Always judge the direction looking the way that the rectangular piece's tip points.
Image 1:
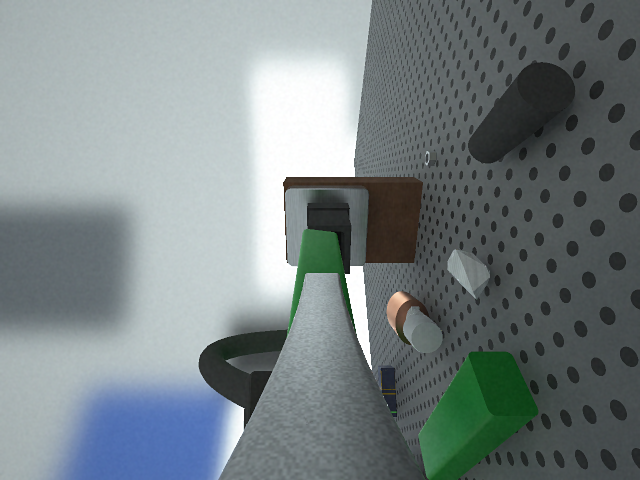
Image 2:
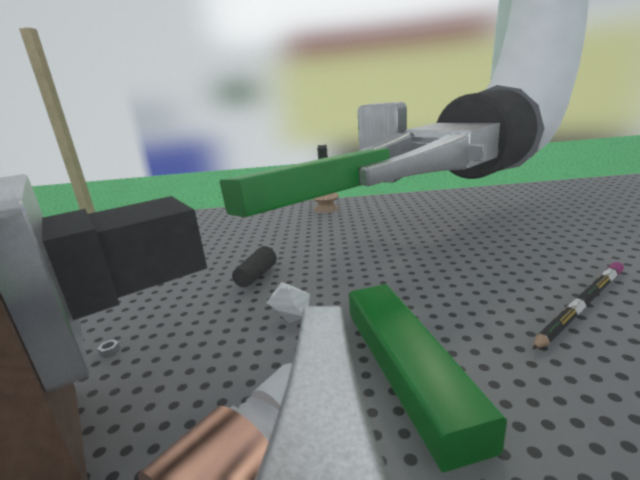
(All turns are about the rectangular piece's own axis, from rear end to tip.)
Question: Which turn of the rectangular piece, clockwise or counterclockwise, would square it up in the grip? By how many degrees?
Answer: 7° counterclockwise

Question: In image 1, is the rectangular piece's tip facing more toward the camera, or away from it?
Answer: Away

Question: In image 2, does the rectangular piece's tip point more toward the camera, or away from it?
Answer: Toward

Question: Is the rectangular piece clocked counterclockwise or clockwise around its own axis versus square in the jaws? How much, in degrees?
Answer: 7° clockwise
